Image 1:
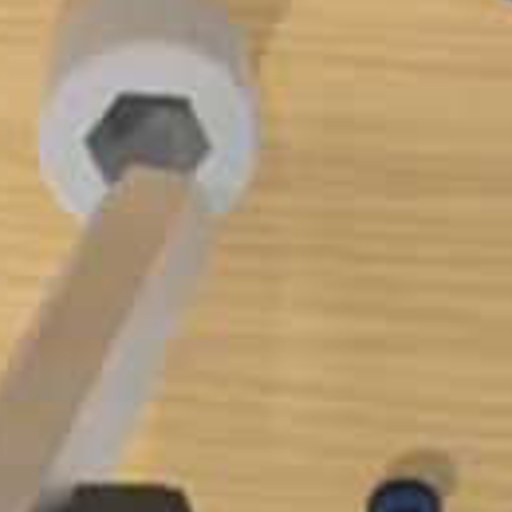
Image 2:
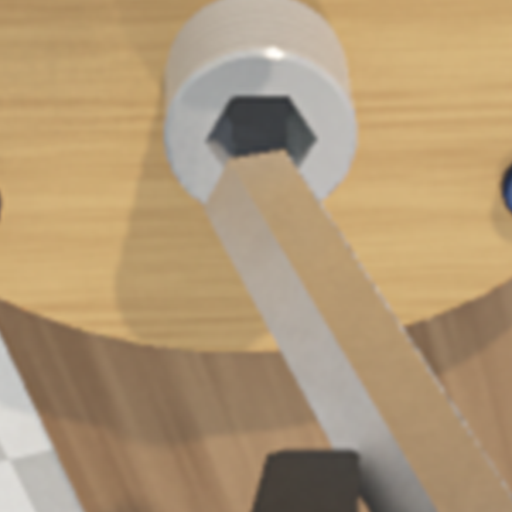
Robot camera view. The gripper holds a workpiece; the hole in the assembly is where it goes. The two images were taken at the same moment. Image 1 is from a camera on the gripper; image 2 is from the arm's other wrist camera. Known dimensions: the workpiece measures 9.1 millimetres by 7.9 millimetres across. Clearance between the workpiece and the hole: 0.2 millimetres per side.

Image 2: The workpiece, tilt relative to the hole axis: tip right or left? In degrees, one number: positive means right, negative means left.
-15

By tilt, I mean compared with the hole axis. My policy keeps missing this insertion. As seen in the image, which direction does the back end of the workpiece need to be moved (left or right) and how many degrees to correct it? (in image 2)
Left, 15 degrees
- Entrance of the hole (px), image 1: [147, 144]
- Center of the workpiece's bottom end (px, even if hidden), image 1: [159, 215]
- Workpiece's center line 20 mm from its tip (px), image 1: [81, 368]
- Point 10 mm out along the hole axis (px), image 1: [150, 213]
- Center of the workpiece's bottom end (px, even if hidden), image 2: [256, 195]
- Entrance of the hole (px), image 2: [261, 140]
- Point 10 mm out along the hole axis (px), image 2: [265, 200]
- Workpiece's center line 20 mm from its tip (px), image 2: [337, 329]
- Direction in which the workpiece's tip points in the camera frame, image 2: [-0.35, -0.56, 0.75]
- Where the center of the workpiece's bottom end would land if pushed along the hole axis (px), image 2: [253, 137]
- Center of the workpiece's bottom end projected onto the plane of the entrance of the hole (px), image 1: [156, 149]

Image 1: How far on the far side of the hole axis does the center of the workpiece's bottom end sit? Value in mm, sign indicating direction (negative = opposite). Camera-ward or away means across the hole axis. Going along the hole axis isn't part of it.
0.4
